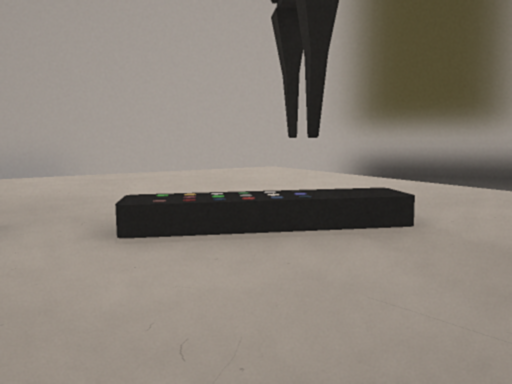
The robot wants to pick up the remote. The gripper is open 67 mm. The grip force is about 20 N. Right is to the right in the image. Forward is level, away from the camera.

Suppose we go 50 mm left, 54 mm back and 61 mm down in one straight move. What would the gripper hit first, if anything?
The remote
